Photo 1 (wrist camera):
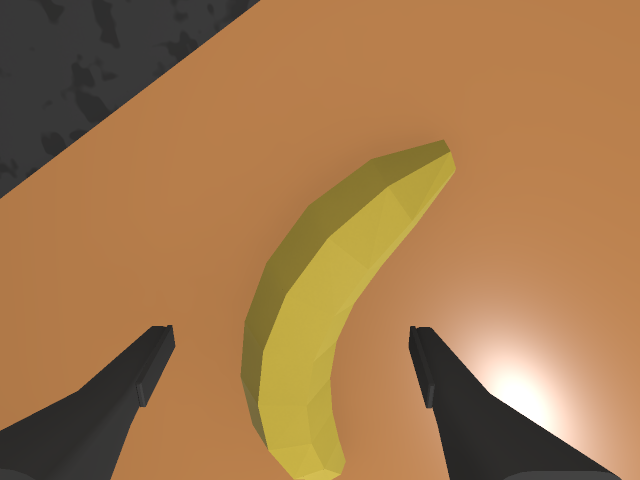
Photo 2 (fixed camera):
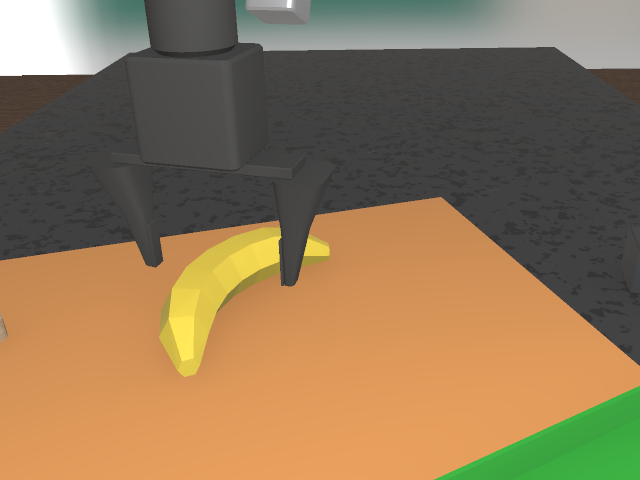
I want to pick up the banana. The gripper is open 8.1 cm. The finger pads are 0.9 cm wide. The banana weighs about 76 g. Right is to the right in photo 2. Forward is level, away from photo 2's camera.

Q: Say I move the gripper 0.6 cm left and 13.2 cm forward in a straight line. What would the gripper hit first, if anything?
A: The banana
